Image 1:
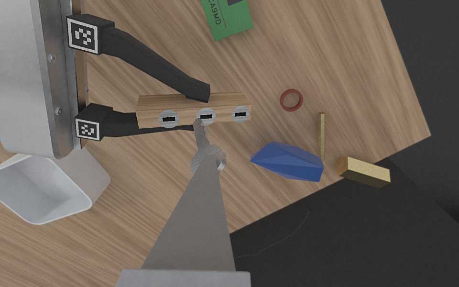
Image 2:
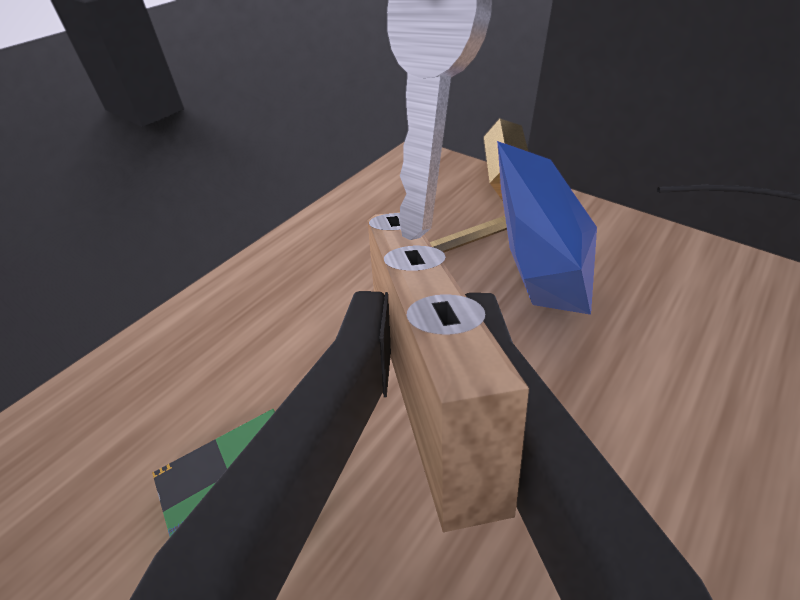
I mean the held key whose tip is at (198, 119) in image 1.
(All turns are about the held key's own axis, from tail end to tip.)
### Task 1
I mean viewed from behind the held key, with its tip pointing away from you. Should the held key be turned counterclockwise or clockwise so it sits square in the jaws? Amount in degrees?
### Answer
32 degrees clockwise

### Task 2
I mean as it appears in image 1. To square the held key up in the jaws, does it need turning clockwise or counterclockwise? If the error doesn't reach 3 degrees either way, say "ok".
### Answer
clockwise

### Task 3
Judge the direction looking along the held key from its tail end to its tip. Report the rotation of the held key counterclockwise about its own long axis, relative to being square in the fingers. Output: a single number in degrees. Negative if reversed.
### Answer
32
